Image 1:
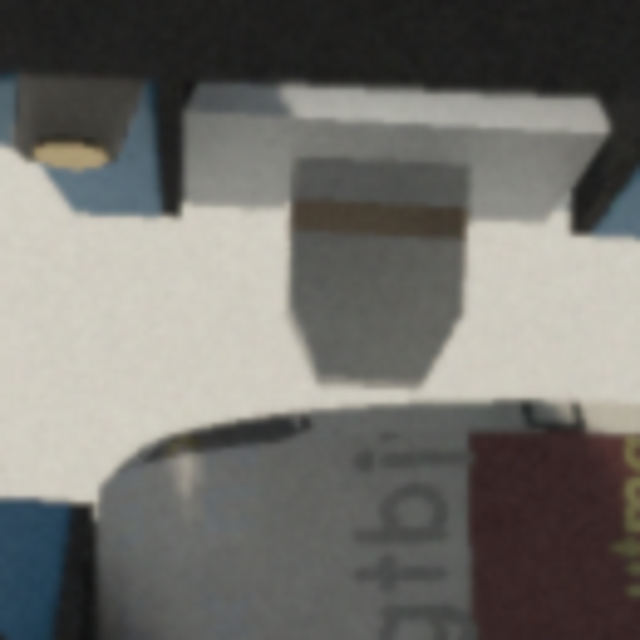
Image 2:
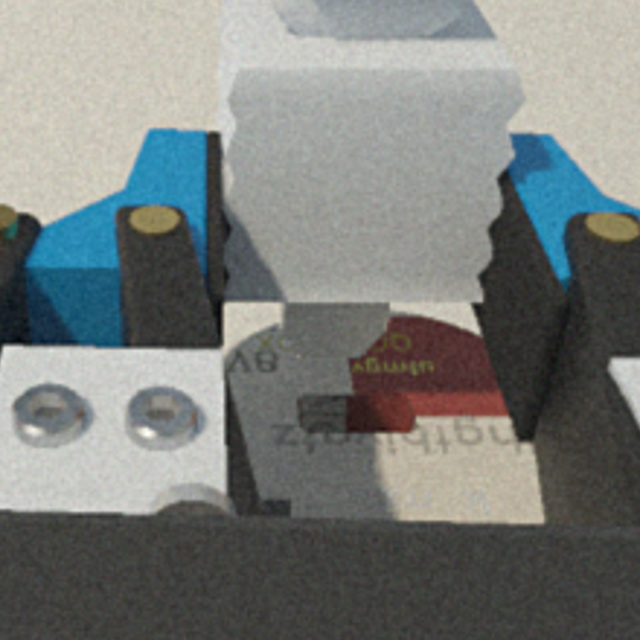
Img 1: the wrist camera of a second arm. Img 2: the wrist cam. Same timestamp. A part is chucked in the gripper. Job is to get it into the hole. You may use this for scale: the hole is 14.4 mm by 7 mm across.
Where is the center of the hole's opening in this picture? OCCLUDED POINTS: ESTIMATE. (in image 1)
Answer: [423, 470]
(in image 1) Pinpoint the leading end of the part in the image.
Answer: [370, 383]
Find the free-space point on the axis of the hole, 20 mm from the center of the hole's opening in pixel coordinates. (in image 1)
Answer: [422, 190]
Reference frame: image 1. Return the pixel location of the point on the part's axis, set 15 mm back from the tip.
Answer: [378, 181]
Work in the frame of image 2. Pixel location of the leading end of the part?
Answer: [328, 349]
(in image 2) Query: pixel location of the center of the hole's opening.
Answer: [356, 413]
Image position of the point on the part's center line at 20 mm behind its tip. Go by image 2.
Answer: [342, 216]
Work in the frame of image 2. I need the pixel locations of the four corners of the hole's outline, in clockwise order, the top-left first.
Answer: [296, 393], [410, 393], [419, 433], [300, 433]
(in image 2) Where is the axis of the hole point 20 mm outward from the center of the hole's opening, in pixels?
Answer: [365, 285]
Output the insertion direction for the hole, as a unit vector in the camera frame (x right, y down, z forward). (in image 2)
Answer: [0.05, 0.85, 0.53]
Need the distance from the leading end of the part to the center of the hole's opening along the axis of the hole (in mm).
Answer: 7
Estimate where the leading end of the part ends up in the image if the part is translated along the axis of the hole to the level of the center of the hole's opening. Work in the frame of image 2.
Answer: [326, 391]
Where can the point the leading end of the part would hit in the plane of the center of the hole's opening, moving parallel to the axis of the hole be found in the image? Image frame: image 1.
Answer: [370, 479]
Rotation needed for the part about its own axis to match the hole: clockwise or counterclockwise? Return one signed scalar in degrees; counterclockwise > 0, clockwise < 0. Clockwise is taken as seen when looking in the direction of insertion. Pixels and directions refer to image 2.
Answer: -2
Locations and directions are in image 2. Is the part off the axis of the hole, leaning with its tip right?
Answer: No
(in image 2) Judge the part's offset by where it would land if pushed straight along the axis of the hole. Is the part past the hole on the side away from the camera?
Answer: Yes
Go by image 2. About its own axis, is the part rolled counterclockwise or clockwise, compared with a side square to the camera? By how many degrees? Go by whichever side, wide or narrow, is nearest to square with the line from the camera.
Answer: 11 degrees counterclockwise
